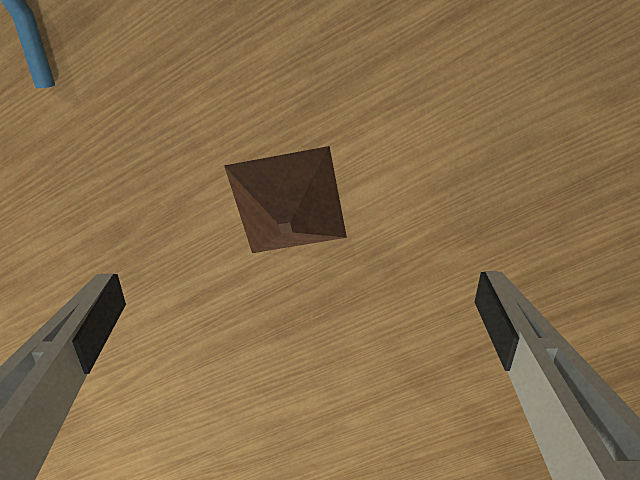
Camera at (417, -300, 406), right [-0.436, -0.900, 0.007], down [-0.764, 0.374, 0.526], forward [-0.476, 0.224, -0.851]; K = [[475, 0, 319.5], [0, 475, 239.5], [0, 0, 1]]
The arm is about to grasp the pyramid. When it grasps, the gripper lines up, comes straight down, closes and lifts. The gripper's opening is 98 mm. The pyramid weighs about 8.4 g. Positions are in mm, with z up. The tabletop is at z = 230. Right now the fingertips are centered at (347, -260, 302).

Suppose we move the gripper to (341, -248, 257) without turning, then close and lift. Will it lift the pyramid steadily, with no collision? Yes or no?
No

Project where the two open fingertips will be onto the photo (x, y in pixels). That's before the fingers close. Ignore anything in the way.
(146, 237) and (413, 235)

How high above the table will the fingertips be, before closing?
27 mm

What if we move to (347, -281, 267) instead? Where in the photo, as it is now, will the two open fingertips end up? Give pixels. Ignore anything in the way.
(209, 202) and (506, 200)

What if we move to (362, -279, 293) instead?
(152, 202) and (519, 200)
